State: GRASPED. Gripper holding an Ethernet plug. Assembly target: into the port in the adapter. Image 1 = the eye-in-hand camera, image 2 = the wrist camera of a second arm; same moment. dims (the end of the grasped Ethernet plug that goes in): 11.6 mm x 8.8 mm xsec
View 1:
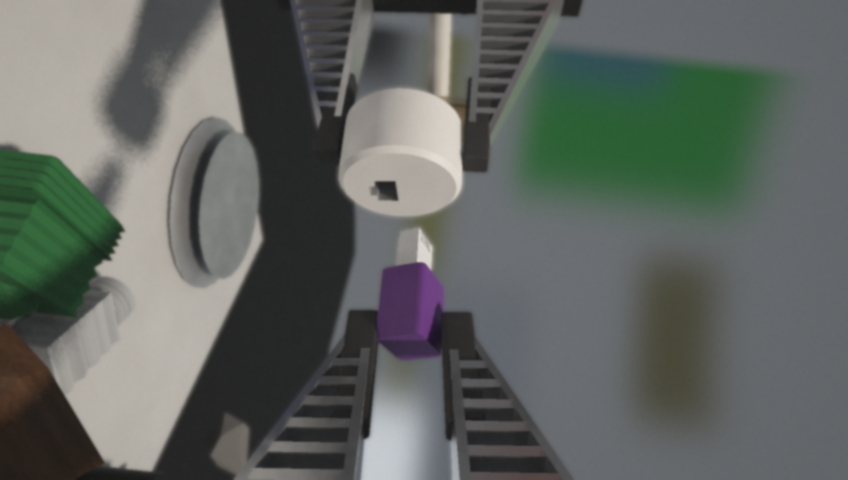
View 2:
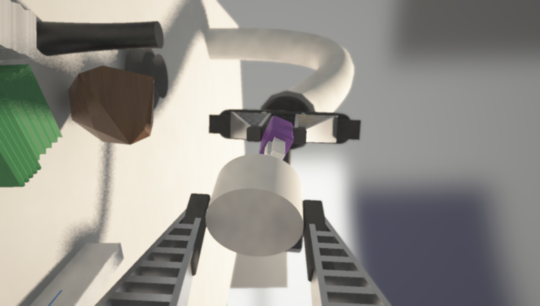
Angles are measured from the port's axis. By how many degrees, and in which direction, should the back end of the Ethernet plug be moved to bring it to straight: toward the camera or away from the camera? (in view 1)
7°, away from the camera
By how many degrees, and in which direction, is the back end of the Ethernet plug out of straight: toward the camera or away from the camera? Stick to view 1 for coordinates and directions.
7°, toward the camera
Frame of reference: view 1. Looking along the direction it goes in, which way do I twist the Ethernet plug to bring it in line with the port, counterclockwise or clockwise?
Twist it 20° clockwise.
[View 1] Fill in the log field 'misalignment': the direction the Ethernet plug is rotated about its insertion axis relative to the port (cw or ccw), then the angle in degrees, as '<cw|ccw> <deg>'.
ccw 20
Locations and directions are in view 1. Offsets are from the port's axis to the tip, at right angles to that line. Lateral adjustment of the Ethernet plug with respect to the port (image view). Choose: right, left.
Left
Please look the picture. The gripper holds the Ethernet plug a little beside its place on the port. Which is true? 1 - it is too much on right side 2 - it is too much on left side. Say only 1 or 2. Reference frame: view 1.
1
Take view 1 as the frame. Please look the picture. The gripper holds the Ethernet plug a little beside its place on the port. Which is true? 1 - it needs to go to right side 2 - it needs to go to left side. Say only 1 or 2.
2
